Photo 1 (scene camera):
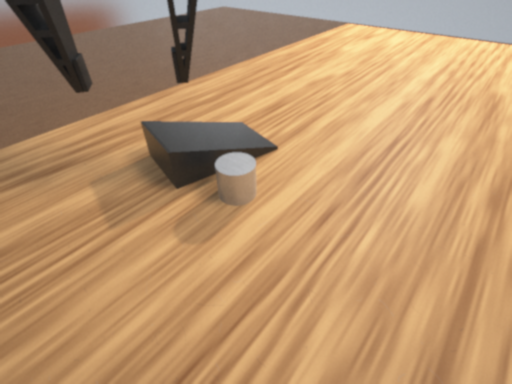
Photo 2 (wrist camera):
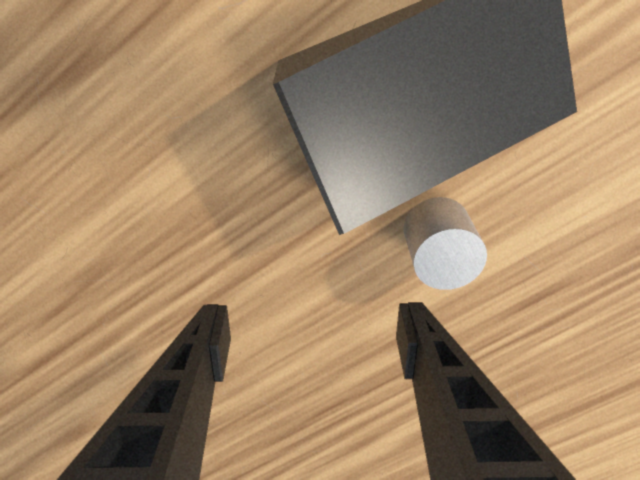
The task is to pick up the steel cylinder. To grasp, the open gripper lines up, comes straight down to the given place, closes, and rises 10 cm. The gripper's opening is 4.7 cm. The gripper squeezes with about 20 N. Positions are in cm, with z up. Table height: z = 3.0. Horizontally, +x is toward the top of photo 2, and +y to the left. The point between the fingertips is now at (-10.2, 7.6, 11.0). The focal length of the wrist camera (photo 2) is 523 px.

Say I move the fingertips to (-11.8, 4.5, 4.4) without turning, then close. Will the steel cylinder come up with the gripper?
No.

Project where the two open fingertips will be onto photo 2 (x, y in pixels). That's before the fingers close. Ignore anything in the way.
(329, 243) and (445, 242)
